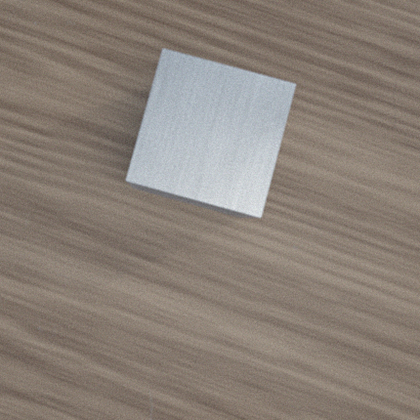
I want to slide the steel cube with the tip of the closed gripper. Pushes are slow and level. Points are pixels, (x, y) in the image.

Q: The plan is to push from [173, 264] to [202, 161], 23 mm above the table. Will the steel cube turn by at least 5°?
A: No.
